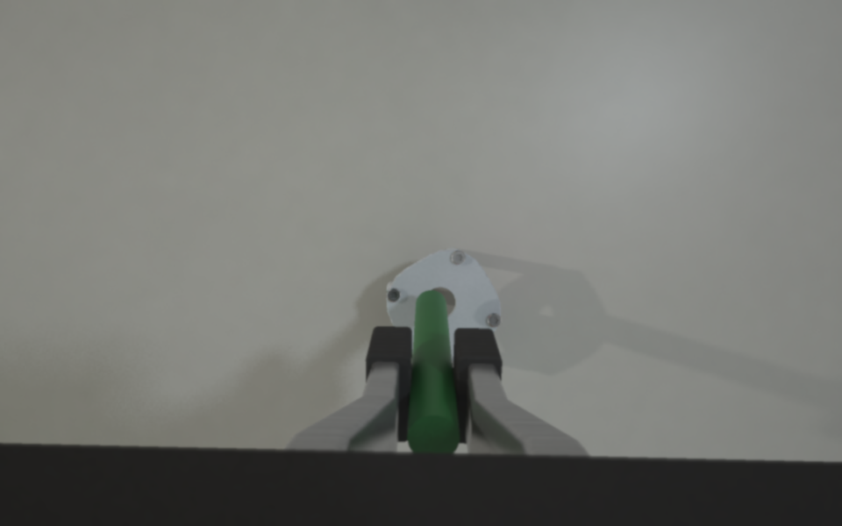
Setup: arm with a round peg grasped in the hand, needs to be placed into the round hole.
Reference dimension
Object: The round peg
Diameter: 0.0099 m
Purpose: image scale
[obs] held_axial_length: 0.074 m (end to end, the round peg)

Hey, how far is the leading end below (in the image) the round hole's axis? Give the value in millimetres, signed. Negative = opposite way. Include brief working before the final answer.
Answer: Leading end at (431, 304), round hole at (439, 303)
Gap along the axis ≈ 10.0 mm
Pushed straight in, it lands at (428, 300)
Its miss has a component of 3.3 px toward the top of the picture
Scale that way ≈ 2.92 px/mm
Offset = 3.3 / 2.92 = 1.1 mm
=> -1.1
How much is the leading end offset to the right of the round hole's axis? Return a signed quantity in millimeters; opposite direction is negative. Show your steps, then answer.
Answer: Leading end at (431, 304), round hole at (439, 303)
Gap along the axis ≈ 10.0 mm
Pushed straight in, it lands at (428, 300)
Its miss has a component of 11.1 px to the left
Scale that way ≈ 2.93 px/mm
Offset = 11.1 / 2.93 = 3.8 mm
=> -3.8
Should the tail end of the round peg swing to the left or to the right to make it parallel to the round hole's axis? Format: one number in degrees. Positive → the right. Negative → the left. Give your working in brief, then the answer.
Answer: Leading end at (431, 304)
50 mm back along its center line: (432, 378)
If it were straight, that would be at (447, 337)
The difference has a component of 14.4 px to the left
At about 4.34 px/mm, that's 14.4 / 4.34 = 3.3 mm
Its tail end leans asin(3.3 / 50) = 4° that way, so its leading end points to the right
=> 4
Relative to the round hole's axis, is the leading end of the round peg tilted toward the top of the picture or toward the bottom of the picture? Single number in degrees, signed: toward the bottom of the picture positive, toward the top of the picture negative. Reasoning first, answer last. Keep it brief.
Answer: Leading end at (431, 304)
50 mm back along its center line: (432, 378)
If it were straight, that would be at (447, 337)
The difference has a component of 42.3 px toward the bottom of the picture
At about 4.29 px/mm, that's 42.3 / 4.29 = 9.9 mm
Its tail end leans asin(9.9 / 50) = 11° that way, so its leading end points toward the top of the picture
=> -11
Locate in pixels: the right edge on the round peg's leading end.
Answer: (446, 304)
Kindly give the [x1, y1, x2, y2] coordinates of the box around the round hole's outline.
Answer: [423, 287, 456, 319]
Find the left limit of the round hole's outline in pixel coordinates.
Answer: (423, 303)
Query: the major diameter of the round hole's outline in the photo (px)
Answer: 33 px
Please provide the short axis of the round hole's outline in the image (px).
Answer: 32 px
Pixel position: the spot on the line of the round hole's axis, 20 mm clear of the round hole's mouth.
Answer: (445, 313)
